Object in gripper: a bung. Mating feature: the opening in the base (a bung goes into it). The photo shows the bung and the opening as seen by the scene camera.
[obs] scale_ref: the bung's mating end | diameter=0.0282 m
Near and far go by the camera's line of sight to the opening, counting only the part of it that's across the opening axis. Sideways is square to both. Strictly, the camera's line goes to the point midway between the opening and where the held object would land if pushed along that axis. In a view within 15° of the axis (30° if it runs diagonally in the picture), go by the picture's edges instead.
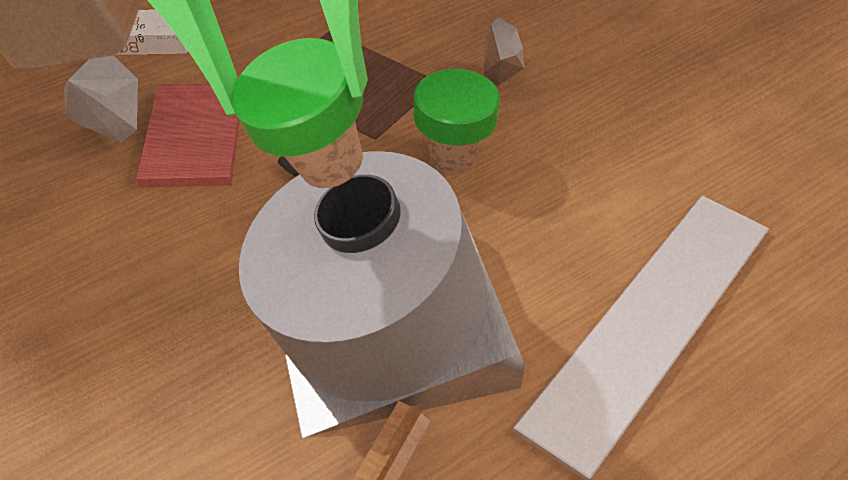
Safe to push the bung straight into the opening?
Yes. It's lined up and straight, so push it straight in.
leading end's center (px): [332, 163]
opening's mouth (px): [354, 206]
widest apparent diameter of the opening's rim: 78 px
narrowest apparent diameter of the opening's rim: 57 px
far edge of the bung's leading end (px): [322, 143]
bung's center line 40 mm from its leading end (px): [289, 79]
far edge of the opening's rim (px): [341, 182]
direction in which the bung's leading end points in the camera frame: [0.26, 0.59, 0.77]
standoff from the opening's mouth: 24.5 mm
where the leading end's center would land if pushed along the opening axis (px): [354, 206]
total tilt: 0°
